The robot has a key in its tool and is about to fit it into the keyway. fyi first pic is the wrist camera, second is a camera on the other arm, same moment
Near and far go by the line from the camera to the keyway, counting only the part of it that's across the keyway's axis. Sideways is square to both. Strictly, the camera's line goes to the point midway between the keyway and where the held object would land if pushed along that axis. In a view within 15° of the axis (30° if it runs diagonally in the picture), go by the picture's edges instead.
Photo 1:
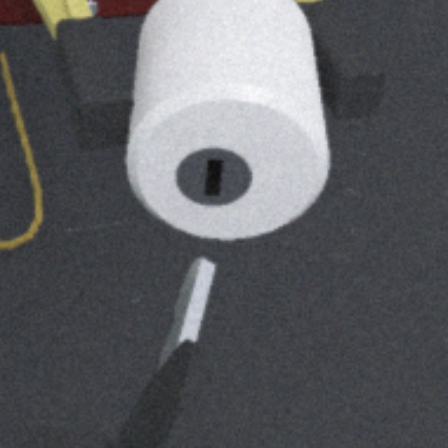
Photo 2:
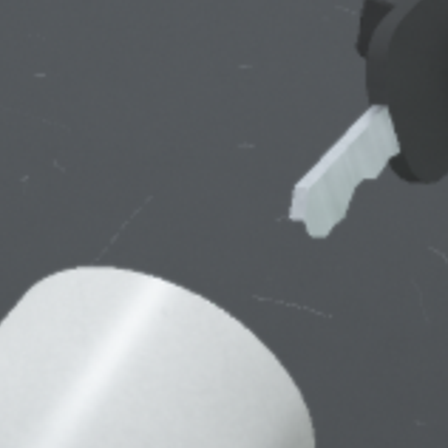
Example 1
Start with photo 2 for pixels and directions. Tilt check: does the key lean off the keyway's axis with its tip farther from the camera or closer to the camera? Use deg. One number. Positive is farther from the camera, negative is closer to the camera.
9
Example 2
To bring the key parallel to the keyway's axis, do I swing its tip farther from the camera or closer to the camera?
closer
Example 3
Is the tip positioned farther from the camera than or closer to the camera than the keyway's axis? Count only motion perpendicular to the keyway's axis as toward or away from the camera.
closer
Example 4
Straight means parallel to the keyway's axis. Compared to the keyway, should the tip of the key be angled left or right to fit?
Right.
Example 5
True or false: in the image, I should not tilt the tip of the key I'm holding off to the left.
True
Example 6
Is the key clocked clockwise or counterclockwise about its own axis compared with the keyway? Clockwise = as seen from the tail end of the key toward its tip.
clockwise
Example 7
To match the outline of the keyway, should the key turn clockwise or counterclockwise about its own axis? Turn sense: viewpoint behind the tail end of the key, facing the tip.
counterclockwise
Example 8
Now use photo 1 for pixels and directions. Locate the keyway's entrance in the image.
(213, 177)
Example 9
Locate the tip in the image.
(200, 266)
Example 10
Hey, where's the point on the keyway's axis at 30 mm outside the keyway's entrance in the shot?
(216, 298)
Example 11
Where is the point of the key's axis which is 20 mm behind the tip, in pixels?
(175, 354)
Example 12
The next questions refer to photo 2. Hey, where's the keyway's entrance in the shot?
(183, 405)
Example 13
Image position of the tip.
(299, 227)
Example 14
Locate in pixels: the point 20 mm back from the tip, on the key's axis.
(373, 145)
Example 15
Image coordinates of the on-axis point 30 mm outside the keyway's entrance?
(276, 253)
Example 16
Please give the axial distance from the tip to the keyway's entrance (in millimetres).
29.0
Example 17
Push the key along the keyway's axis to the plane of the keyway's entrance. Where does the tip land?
(209, 375)
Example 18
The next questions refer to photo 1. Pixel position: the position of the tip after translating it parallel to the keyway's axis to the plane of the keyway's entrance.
(200, 149)
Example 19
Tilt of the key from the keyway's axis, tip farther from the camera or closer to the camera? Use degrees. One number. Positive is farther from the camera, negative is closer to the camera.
6
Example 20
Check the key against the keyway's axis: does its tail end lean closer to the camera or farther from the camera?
closer
